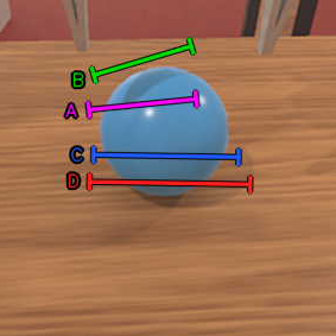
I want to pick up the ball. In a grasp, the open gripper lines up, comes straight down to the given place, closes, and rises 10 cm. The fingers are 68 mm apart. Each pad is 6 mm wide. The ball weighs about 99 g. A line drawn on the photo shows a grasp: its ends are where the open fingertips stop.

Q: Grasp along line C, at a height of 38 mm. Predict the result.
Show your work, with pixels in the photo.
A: Open fingertips: (93, 154) and (238, 157)
Way in: clear.
The fingers overlap it by 18 mm from their tips.
They meet a corner or a slope.
That's too steep for friction to hold.
Answer: It slips out as the fingers close.
